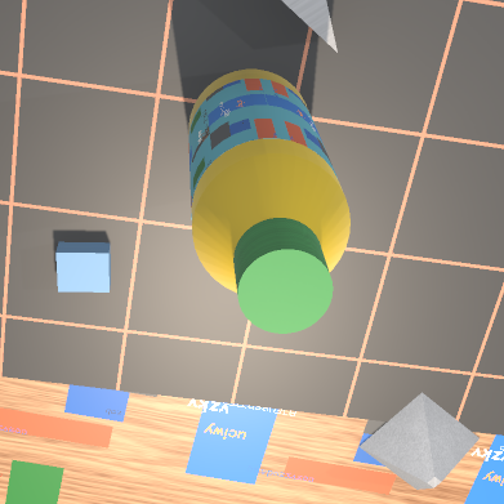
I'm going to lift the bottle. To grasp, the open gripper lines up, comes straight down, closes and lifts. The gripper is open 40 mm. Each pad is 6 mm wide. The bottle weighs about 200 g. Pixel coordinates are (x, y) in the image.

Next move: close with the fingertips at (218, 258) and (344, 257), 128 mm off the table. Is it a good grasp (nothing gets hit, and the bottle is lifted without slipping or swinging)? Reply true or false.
true
